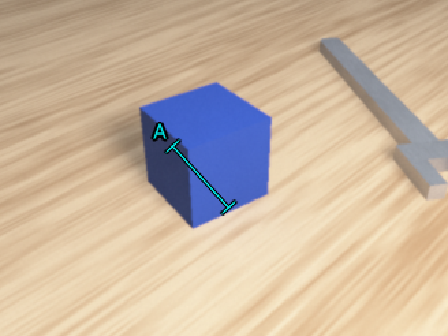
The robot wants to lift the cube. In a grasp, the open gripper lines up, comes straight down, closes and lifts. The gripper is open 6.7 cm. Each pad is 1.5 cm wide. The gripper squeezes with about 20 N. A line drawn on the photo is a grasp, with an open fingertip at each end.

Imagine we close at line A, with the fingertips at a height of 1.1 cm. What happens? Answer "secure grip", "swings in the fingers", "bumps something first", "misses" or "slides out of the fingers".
secure grip
